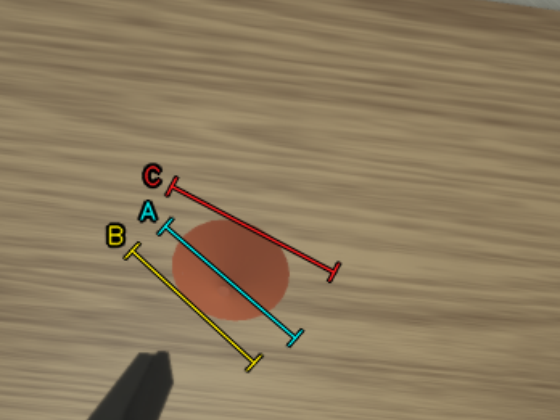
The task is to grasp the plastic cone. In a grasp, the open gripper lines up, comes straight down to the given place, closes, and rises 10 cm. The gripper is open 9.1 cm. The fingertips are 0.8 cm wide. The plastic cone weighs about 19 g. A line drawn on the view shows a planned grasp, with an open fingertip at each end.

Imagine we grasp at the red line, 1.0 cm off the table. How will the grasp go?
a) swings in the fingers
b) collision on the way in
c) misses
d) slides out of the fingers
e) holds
c
